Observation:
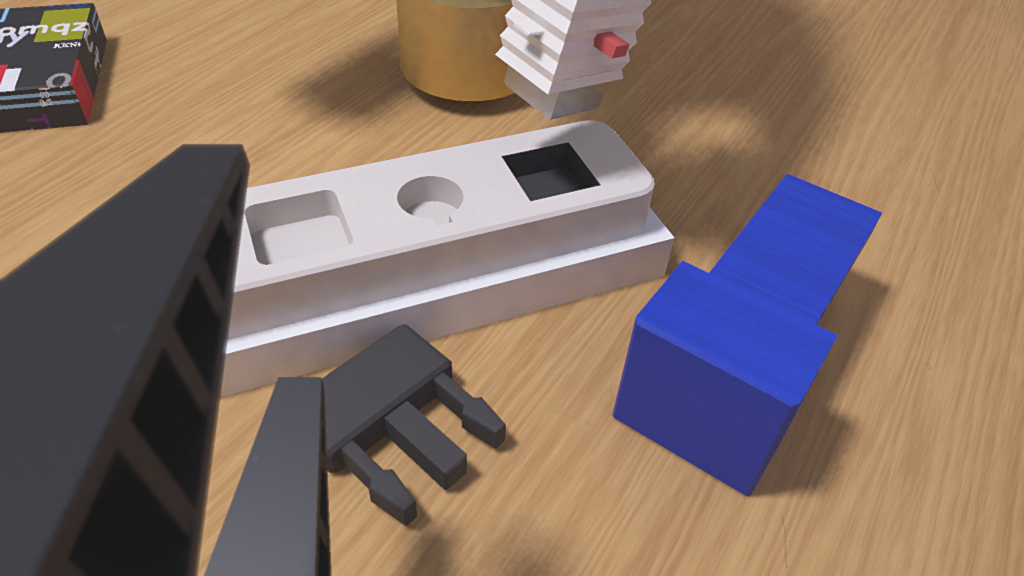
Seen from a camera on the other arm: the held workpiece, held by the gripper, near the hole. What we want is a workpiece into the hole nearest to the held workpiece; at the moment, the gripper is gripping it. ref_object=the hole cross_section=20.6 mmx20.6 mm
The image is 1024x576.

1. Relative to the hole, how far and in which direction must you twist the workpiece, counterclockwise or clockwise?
Twist it 18° clockwise.
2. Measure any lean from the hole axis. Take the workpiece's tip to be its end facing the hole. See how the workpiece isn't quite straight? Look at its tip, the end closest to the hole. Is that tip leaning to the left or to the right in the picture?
Left
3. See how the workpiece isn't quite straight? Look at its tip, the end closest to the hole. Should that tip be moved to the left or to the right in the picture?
Right
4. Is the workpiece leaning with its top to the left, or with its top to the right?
Top to the right
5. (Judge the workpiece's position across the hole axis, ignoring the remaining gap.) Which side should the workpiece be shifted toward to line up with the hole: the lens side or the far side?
the lens side
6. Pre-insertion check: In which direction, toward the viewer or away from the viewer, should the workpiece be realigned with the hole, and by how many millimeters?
Toward the viewer, 6 mm
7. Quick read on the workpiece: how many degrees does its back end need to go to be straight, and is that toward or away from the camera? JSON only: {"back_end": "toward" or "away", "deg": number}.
{"back_end": "toward", "deg": 6}
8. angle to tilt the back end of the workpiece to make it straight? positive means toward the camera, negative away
+6°
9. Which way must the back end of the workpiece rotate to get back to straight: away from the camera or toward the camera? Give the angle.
Toward the camera, 6°
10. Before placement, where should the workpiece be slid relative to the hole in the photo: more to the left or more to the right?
It should be slid more to the right.
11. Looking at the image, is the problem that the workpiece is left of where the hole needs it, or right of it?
It's left of it.
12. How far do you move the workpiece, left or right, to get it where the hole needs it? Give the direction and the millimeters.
2 mm right
